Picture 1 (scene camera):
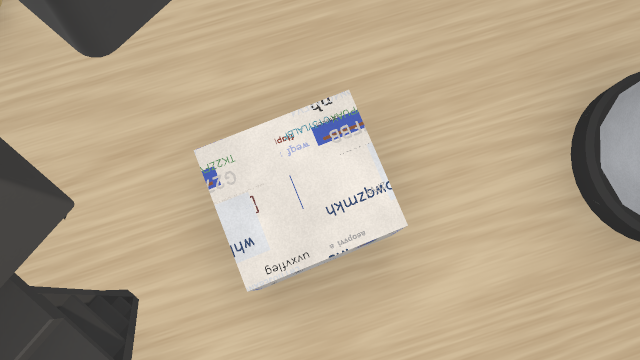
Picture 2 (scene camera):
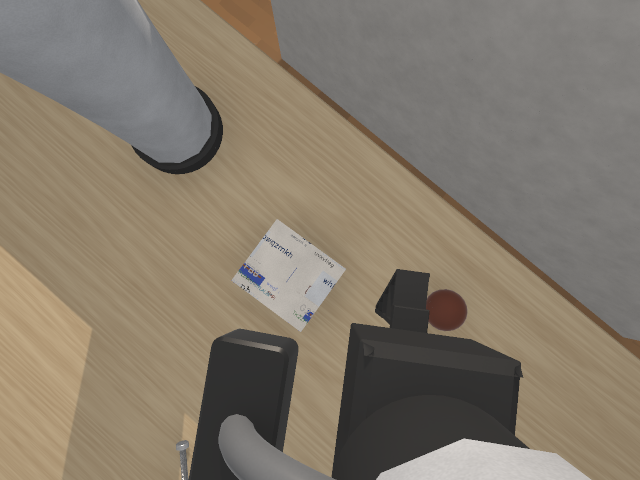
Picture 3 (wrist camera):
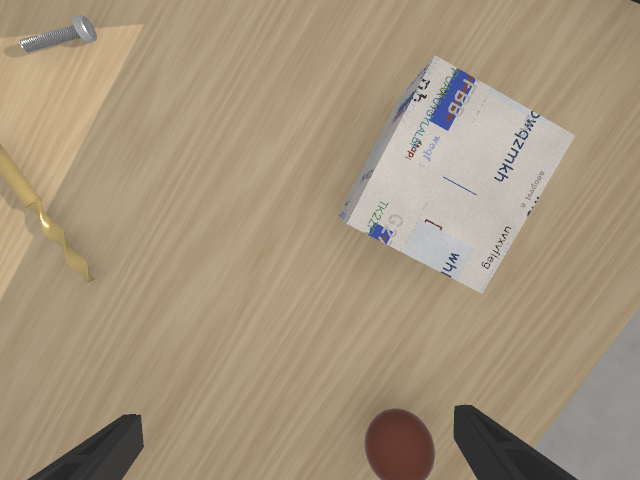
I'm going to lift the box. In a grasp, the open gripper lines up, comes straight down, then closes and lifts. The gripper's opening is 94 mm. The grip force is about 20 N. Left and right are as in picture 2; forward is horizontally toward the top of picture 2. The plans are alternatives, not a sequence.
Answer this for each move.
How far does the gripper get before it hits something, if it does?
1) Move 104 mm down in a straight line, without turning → About 98 mm
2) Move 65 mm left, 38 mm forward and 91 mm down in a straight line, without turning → About 55 mm
